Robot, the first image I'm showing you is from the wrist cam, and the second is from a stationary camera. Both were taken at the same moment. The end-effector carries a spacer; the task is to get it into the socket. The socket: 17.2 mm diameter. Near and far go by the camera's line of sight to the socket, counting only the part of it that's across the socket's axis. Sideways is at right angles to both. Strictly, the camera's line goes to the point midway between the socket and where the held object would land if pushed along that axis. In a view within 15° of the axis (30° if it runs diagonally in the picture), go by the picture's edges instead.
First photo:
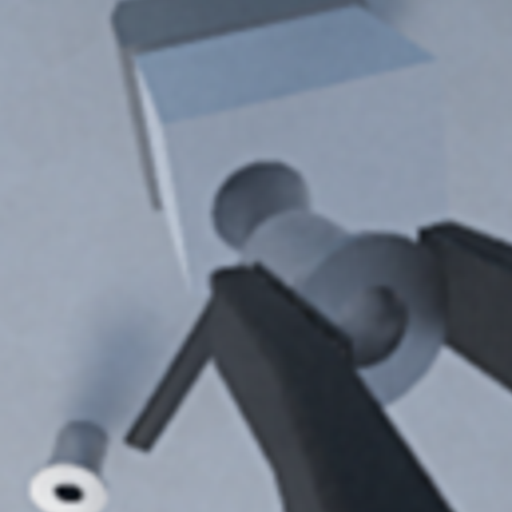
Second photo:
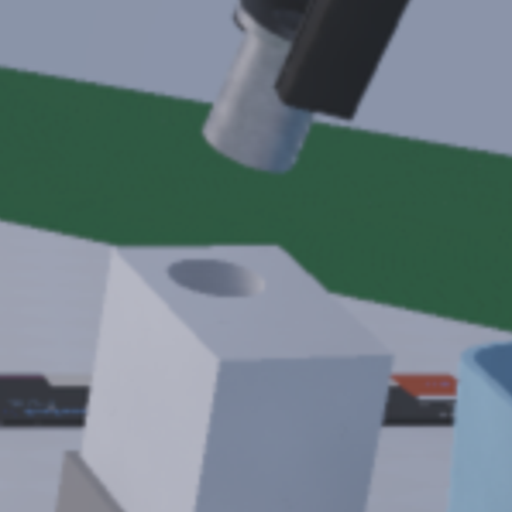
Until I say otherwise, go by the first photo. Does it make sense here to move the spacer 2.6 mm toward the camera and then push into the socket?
No. That move goes the wrong way. Tilt the spacer's rear end 11.6° left and 6.6° away from the camera, pivoting on its leading end. Shift the spacer 2.6 mm away from the camera. Then guide it straight in.
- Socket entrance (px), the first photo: [261, 208]
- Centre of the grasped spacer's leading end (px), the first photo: [292, 267]
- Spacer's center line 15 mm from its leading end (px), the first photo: [337, 302]
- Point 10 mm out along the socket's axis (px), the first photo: [276, 236]
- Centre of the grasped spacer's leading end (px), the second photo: [248, 146]
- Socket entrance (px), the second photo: [216, 277]
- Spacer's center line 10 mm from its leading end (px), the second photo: [270, 96]
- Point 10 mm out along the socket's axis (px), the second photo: [225, 224]
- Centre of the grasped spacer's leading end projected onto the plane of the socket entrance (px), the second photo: [227, 275]
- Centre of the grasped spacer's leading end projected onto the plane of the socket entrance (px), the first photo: [254, 196]
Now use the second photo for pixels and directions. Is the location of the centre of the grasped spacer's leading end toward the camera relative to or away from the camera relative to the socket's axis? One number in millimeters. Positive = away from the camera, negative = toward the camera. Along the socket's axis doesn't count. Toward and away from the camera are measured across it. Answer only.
1.9
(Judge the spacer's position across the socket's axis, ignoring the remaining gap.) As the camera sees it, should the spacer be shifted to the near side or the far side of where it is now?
the near side
